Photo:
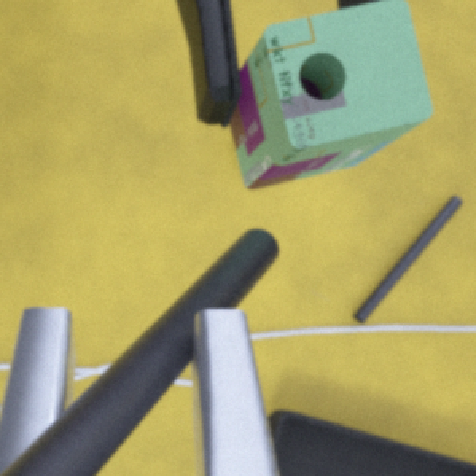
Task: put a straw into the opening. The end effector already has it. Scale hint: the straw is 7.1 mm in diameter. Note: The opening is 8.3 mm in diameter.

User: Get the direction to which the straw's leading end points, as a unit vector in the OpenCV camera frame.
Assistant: [0.44, -0.45, 0.78]

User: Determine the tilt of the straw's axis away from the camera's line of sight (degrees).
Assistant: 26°

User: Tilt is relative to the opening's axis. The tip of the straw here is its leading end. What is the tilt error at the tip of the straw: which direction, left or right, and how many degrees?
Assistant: Right, 31°

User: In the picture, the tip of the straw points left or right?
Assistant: right

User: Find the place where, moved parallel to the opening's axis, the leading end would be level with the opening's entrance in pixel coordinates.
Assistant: (254, 250)

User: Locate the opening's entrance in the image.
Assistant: (322, 76)

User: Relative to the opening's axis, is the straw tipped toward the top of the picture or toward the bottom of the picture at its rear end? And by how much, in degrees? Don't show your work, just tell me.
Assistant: Down, 26°

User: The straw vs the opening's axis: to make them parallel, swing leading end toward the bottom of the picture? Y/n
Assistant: Yes

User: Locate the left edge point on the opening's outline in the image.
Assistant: (299, 75)

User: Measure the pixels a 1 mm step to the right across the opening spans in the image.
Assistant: 5.7

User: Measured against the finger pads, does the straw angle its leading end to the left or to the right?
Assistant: Right

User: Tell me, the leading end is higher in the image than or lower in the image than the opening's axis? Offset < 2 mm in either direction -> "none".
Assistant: Lower

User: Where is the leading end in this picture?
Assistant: (258, 248)

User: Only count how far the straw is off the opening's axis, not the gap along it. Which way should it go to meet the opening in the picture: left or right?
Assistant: Right

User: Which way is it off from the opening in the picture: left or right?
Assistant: Left

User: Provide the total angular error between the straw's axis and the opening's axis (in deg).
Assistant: 43°
